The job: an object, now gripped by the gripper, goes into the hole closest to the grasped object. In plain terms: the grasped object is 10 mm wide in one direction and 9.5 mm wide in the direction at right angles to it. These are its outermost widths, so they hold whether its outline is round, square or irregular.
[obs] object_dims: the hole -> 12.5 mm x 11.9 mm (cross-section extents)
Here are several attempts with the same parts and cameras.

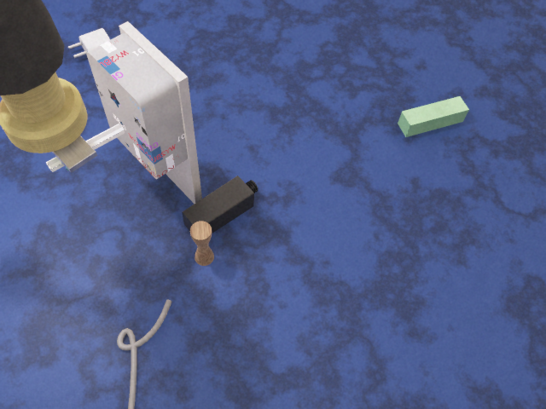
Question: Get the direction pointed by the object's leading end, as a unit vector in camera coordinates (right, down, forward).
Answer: [0.77, -0.52, 0.38]

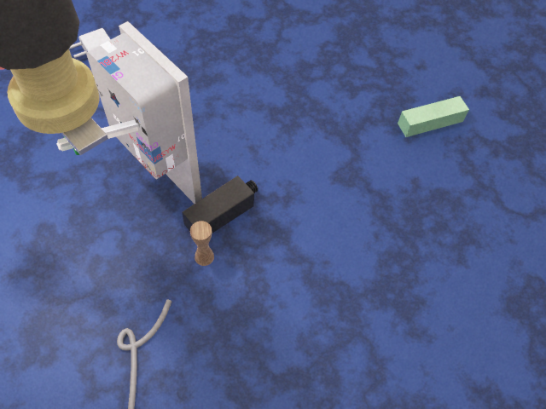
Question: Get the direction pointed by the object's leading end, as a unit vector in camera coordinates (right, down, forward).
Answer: [0.74, -0.32, 0.59]

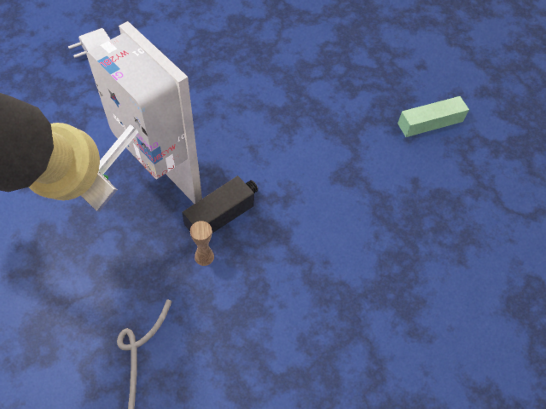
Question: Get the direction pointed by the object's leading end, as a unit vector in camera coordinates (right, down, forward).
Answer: [0.65, -0.76, -0.04]

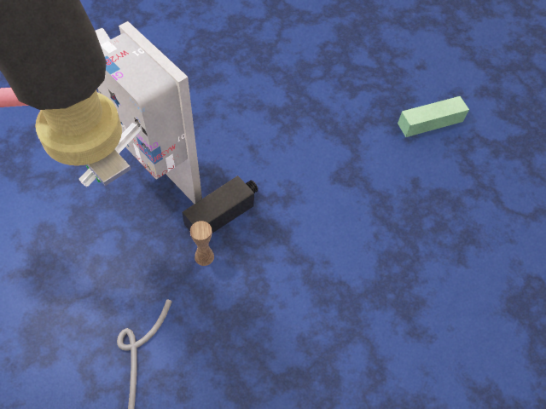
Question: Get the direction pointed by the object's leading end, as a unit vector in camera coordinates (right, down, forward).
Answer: [0.55, -0.74, 0.38]

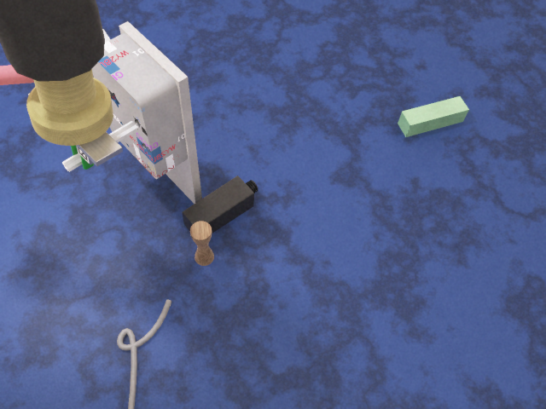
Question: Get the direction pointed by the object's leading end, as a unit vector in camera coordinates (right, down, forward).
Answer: [0.75, -0.55, 0.36]

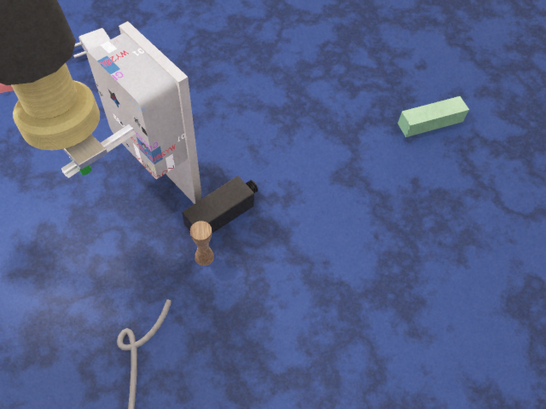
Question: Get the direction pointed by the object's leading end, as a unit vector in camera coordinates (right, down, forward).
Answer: [0.72, -0.59, 0.37]

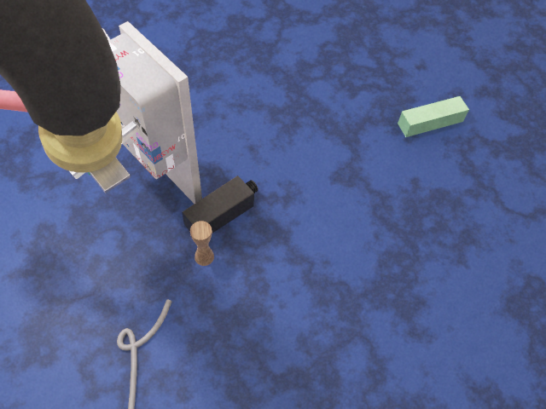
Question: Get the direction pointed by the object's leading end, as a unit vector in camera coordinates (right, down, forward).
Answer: [0.73, -0.64, 0.24]

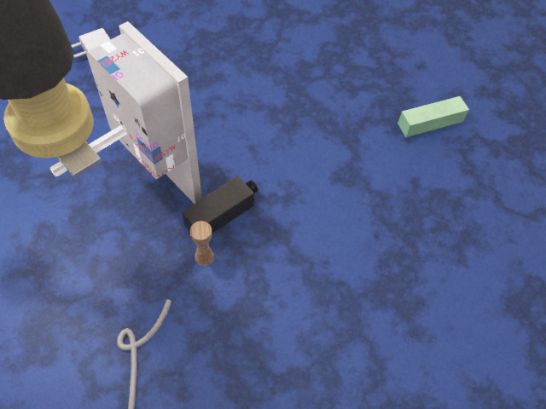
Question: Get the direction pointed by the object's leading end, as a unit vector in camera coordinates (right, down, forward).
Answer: [0.74, -0.56, 0.37]
